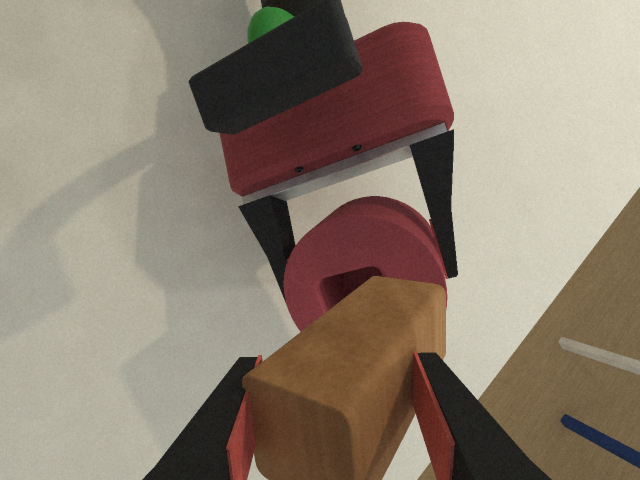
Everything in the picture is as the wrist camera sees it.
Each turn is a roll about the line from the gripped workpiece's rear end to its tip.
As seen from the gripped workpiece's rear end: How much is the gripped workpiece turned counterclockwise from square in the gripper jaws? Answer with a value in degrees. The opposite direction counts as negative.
3.5
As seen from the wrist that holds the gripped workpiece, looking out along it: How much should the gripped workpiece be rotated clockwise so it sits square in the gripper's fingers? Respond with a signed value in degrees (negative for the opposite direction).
3.5
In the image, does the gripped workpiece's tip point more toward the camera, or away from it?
away
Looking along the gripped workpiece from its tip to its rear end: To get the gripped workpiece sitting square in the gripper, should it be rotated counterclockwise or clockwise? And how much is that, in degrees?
3.5° counterclockwise
